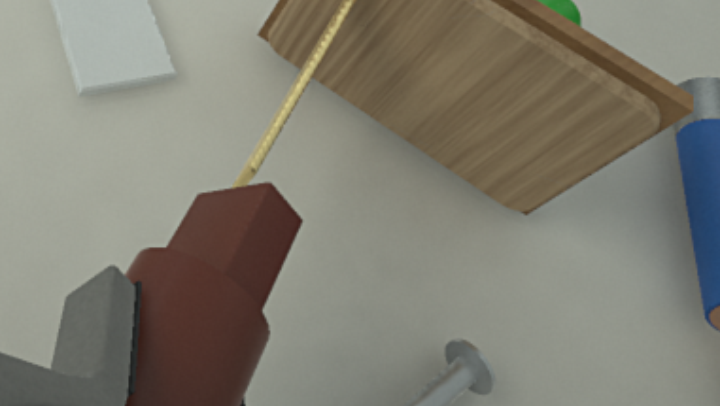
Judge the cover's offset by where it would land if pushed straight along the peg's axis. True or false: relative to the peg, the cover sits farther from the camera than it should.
False
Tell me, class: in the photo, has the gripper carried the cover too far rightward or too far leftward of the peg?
It has carried it too far rightward.
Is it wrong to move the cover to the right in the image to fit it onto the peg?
Yes
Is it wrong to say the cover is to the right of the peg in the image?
No
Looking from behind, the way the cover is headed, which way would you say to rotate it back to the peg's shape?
Counterclockwise.
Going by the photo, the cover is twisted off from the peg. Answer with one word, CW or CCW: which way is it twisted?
CW
